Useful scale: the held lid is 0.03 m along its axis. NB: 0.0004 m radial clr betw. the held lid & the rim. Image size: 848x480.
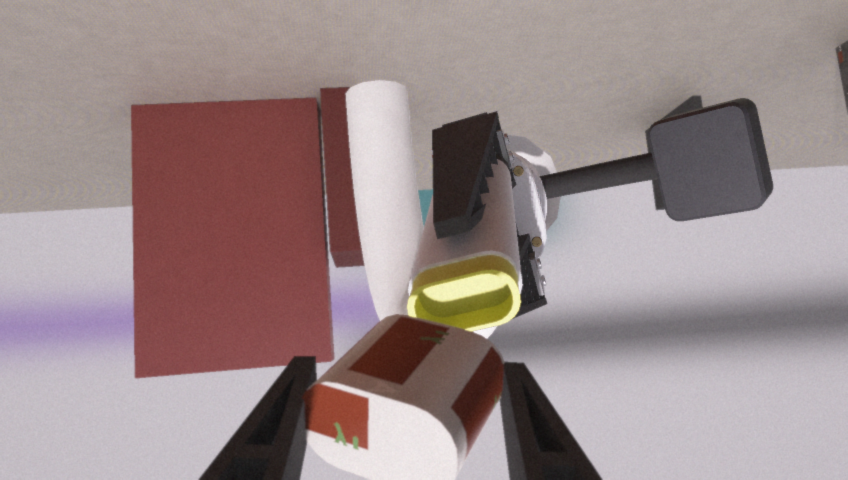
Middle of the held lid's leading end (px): (436, 360)
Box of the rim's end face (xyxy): [407, 270, 519, 337]
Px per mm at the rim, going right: 3.9
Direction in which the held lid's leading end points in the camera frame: [0.39, -0.32, 0.86]
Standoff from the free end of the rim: 25 mm
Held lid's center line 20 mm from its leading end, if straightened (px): (429, 414)
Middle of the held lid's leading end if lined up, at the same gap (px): (459, 355)
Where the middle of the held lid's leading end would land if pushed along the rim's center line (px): (443, 309)

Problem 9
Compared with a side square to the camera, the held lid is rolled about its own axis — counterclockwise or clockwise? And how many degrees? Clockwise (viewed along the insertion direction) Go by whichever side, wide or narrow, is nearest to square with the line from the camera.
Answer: Counterclockwise, 29 degrees

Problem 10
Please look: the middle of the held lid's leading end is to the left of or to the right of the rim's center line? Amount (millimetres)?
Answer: Left, 5 mm

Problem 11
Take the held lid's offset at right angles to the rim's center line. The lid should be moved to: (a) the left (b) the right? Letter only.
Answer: b

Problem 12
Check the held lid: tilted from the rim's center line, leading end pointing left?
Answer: No

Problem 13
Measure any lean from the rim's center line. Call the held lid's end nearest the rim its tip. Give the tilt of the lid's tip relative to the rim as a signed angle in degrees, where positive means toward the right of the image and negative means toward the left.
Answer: +18°

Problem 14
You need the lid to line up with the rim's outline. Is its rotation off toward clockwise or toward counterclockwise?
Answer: It's off toward clockwise.

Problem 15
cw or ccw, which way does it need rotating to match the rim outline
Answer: ccw

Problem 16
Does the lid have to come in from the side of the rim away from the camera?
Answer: Yes

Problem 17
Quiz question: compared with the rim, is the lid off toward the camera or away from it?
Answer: Away from it
